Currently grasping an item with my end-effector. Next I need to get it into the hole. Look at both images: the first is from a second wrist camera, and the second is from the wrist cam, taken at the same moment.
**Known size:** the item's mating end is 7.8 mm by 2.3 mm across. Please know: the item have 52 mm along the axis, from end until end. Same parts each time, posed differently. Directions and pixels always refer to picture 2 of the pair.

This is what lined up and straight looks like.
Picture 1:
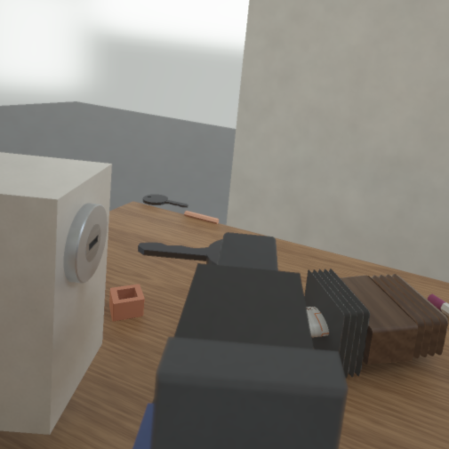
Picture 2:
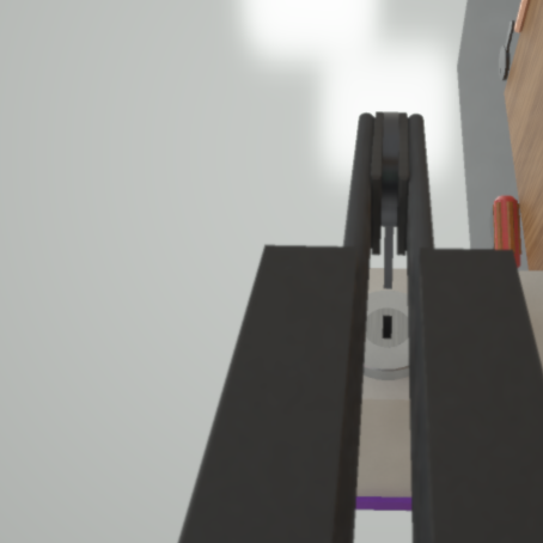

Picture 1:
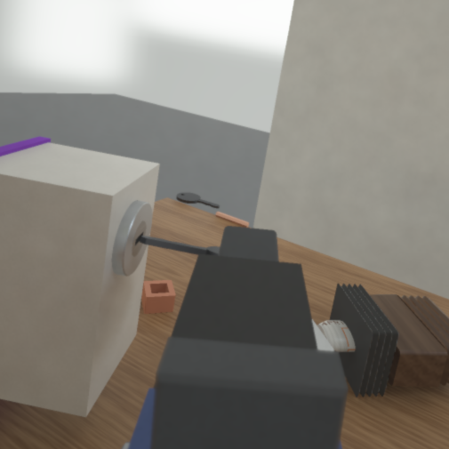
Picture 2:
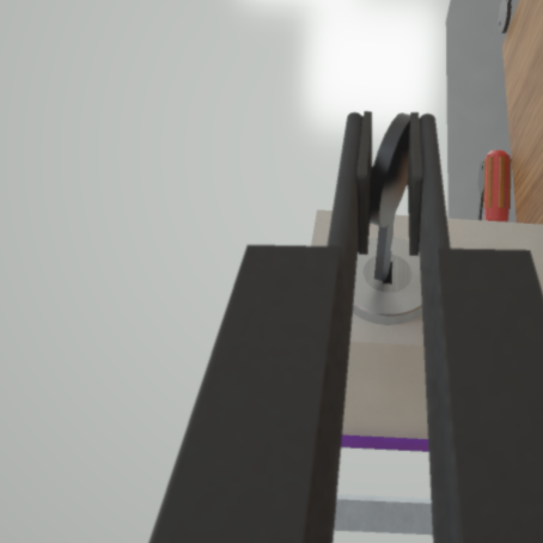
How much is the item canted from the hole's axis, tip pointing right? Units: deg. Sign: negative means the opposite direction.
0.0
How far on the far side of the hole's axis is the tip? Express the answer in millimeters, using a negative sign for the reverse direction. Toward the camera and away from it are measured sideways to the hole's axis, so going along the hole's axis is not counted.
-3.2
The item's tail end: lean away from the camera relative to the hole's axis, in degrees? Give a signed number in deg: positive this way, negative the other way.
0.0

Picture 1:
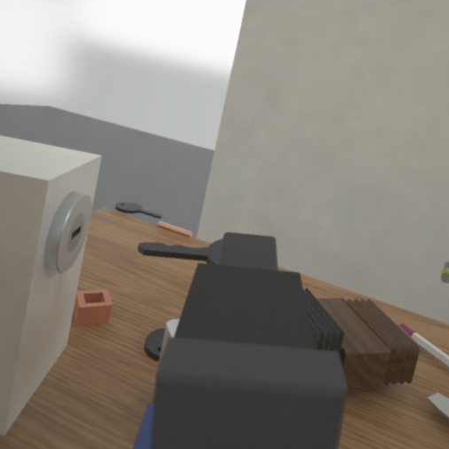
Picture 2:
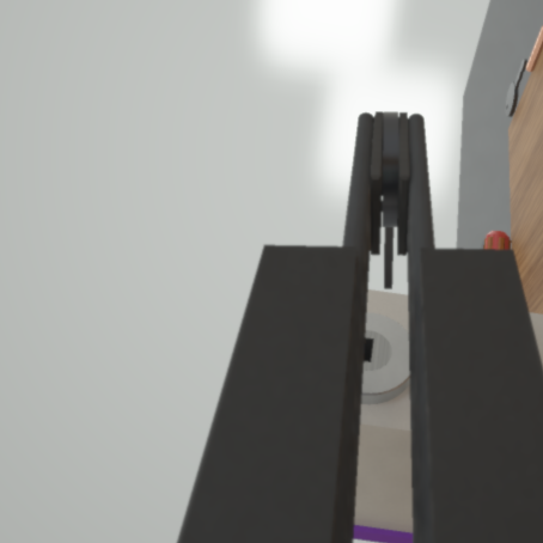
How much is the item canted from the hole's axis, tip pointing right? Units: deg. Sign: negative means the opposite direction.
5.9
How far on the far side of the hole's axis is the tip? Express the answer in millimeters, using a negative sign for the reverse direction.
3.8
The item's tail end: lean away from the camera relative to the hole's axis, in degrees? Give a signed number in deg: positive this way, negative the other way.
-2.5

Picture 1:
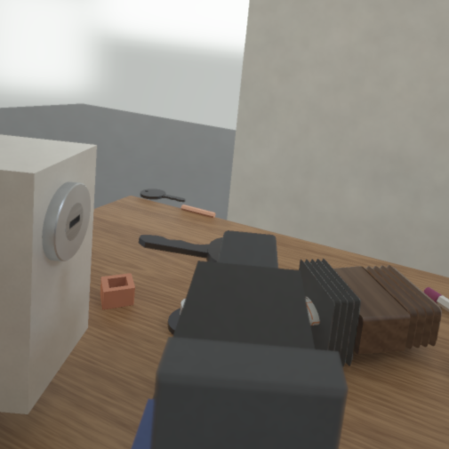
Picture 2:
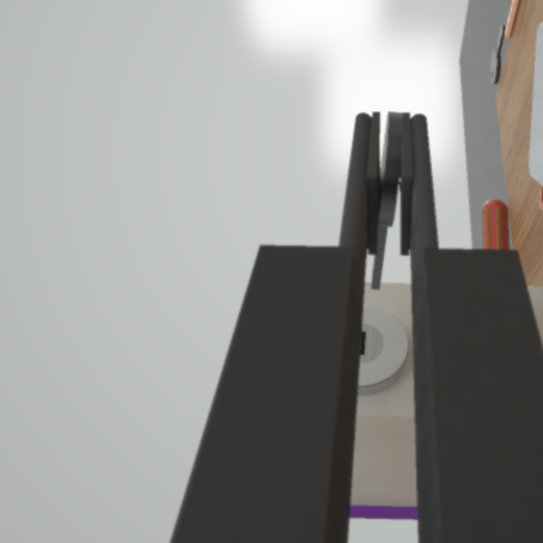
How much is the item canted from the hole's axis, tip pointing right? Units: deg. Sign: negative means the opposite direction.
-5.1
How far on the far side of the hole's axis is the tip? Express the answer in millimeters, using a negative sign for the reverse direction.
-0.3
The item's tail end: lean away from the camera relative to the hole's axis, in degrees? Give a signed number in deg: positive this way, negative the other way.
1.3
